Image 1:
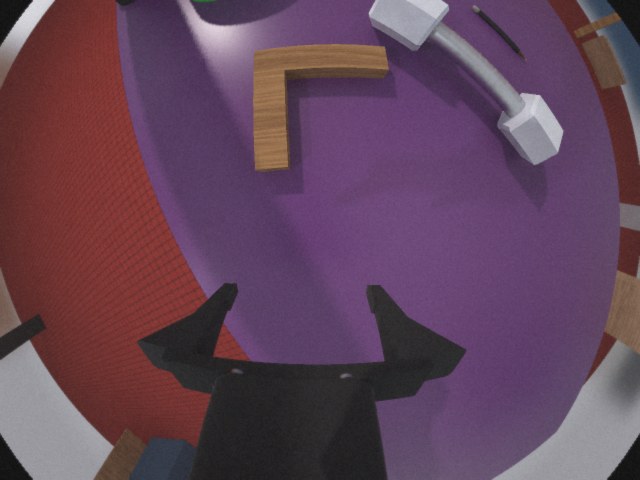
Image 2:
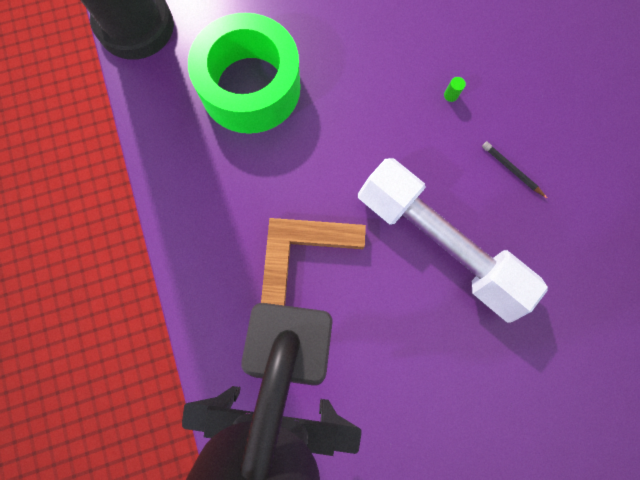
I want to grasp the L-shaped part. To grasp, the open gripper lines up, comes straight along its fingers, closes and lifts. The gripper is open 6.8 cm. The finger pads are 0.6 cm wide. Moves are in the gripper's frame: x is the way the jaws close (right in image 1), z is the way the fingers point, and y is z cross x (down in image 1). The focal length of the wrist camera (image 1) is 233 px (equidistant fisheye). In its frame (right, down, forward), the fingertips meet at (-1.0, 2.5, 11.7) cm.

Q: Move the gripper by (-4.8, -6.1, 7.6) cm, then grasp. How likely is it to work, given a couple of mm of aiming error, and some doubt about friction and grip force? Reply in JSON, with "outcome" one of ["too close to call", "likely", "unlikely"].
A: {"outcome": "too close to call"}
